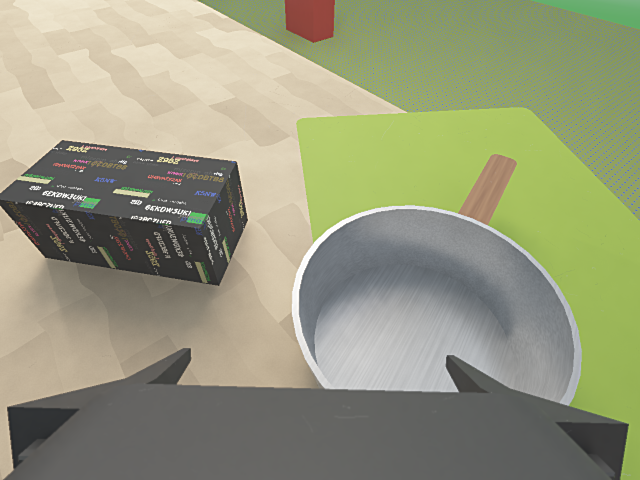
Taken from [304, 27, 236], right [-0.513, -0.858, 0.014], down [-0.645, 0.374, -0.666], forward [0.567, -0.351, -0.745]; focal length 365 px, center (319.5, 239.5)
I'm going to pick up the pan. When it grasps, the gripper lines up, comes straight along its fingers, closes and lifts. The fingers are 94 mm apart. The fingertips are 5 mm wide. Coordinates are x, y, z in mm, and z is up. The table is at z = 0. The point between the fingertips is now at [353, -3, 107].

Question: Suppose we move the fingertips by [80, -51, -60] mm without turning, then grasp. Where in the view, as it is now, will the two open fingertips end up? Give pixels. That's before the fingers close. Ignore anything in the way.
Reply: [250, 257] and [391, 261]

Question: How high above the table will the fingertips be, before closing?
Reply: 47 mm

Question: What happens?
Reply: It swings in the fingers, since they grip too far from its center of mass.

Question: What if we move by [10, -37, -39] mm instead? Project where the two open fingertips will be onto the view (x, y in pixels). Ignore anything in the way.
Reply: [277, 335] and [465, 340]

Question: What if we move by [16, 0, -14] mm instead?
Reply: [187, 337] and [410, 343]

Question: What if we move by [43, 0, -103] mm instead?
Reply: [210, 368] and [355, 371]

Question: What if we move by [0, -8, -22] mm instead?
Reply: [221, 368] and [444, 374]
